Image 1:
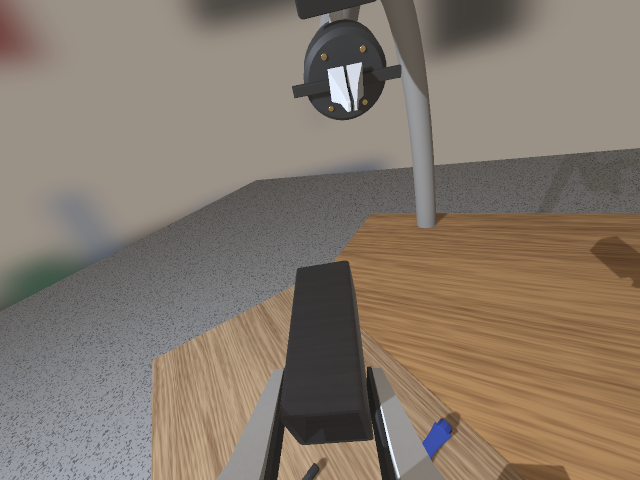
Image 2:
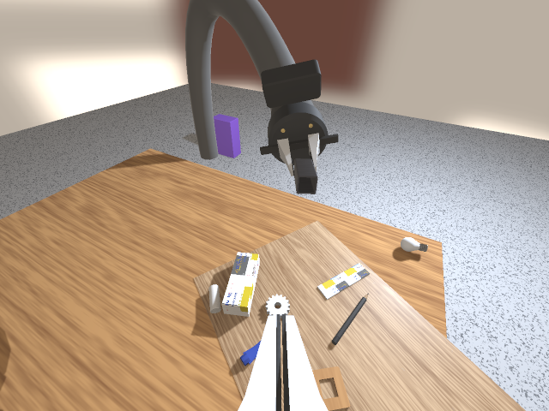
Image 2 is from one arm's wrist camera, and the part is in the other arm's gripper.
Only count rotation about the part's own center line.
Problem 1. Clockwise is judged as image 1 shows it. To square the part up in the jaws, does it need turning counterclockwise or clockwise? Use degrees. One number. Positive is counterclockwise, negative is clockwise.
-11

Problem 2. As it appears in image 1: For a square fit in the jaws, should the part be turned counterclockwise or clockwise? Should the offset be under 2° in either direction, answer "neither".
Clockwise

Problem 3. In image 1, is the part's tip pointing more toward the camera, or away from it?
Away

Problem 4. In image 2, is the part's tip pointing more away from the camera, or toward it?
Toward
